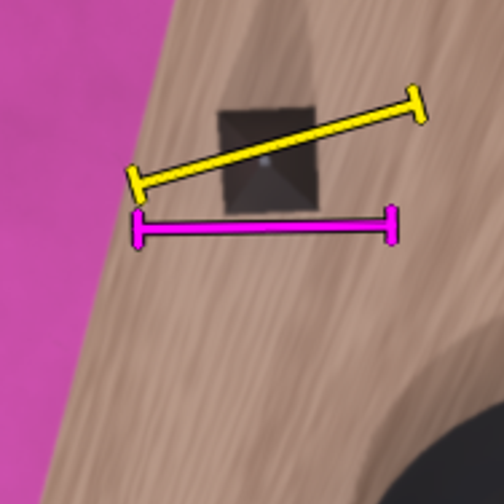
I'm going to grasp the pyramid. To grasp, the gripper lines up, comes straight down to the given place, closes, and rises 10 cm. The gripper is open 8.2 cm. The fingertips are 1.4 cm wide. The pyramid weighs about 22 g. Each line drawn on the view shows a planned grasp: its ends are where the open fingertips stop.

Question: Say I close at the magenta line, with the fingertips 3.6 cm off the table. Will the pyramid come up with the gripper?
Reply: No.
